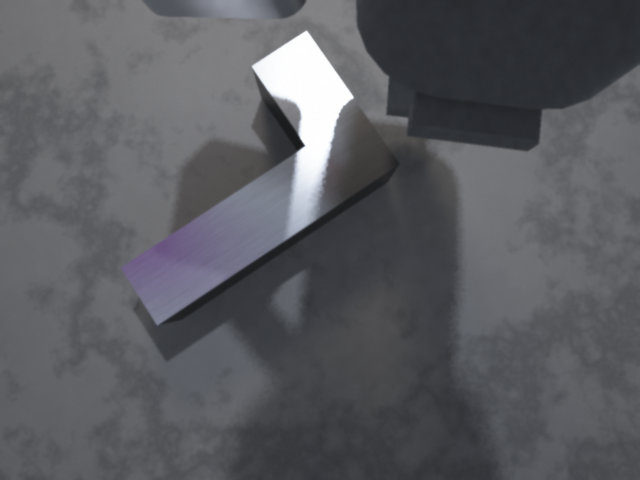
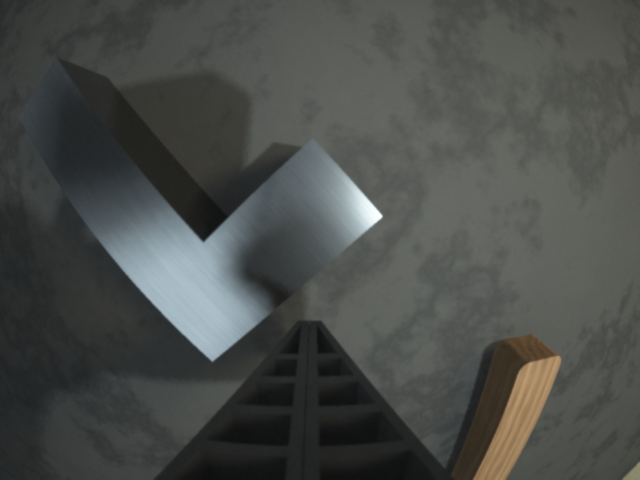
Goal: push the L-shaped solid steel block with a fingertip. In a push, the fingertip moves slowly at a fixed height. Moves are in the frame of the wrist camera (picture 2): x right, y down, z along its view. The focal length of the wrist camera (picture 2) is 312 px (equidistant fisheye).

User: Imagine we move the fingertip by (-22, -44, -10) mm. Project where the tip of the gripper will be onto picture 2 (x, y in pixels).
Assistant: (237, 204)

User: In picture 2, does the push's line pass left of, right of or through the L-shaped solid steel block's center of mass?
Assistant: Right of it

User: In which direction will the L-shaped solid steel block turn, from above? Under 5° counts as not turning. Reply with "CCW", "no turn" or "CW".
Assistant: CCW

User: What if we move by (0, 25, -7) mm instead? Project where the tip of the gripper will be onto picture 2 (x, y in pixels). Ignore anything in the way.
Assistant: (309, 408)

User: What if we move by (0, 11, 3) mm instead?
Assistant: (310, 363)
